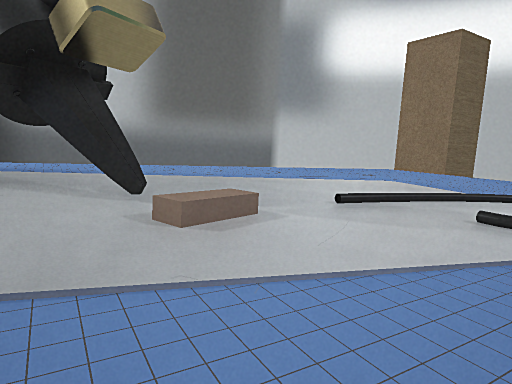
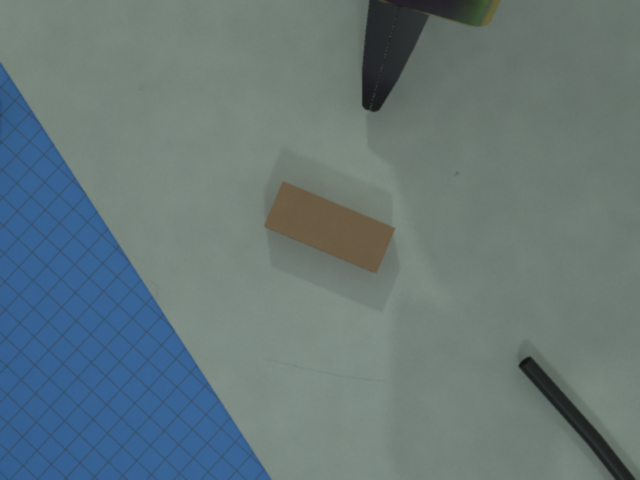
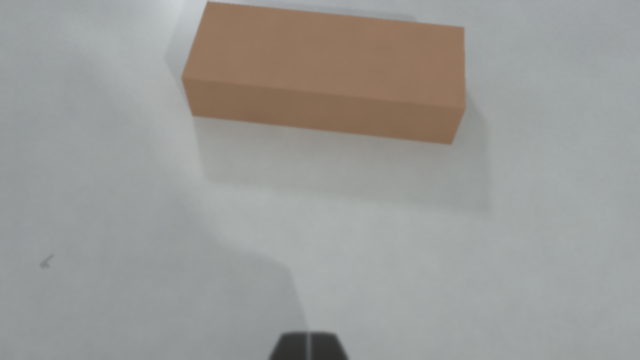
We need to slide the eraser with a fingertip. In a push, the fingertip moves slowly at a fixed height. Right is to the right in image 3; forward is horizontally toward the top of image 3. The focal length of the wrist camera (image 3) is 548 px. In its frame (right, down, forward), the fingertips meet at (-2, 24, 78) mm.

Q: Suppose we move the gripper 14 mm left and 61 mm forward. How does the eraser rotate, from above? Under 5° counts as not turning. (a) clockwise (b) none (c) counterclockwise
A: a
